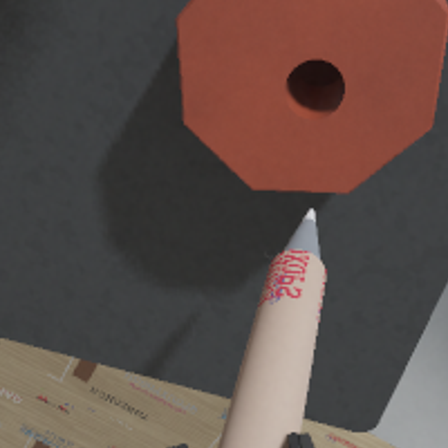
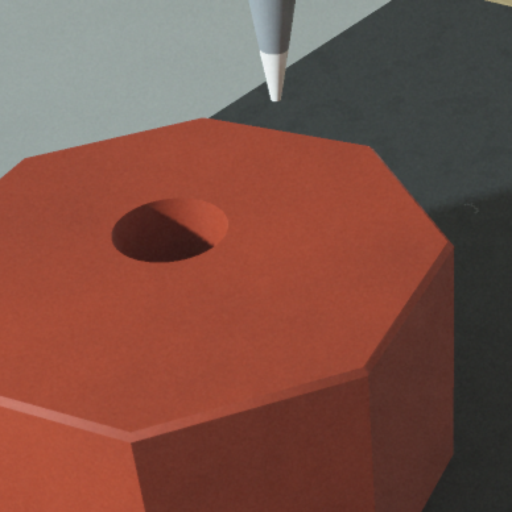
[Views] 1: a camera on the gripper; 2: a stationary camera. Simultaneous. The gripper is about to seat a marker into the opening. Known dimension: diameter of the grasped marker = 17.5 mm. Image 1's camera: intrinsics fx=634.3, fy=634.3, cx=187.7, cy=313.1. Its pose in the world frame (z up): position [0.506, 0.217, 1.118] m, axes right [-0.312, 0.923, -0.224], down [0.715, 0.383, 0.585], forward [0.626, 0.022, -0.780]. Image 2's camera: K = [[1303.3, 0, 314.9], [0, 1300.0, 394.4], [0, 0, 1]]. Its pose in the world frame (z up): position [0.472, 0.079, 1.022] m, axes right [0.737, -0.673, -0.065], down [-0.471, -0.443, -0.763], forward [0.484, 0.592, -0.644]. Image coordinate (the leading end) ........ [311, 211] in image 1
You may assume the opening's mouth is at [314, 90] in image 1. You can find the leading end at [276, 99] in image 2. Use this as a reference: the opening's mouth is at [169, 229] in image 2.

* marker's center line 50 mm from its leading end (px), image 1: [292, 293]
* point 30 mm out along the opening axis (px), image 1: [307, 123]
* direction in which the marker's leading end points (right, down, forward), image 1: [0.26, -0.61, 0.75]
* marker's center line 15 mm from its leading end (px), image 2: [273, 21]
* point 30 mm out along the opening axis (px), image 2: [142, 57]
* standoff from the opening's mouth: 2 mm
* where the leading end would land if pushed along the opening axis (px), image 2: [277, 110]
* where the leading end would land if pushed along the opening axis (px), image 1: [312, 208]
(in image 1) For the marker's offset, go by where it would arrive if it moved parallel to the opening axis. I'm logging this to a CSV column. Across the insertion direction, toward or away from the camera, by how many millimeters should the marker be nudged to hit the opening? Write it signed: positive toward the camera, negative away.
41
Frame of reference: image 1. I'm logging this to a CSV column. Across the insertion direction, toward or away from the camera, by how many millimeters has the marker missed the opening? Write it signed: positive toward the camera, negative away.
-41
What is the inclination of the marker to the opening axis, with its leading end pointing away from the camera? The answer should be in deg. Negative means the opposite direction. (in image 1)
-2
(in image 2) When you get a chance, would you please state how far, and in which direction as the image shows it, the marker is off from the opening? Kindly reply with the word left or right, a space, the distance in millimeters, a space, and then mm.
right 21 mm
